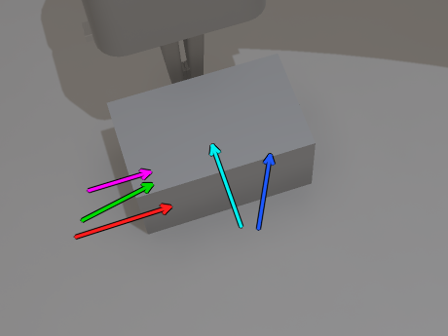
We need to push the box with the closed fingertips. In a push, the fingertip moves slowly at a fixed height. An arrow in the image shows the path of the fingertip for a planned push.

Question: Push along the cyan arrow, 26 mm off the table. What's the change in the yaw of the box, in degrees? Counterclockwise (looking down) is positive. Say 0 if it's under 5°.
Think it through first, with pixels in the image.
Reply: The push goes from (241, 226) to (212, 145).
In the image, it goes mostly up.
The center of mass is at (212, 144).
The push's line passes through the center of mass.
Pushing up, through the center of mass, slides it with almost no turn.
Answer: 0
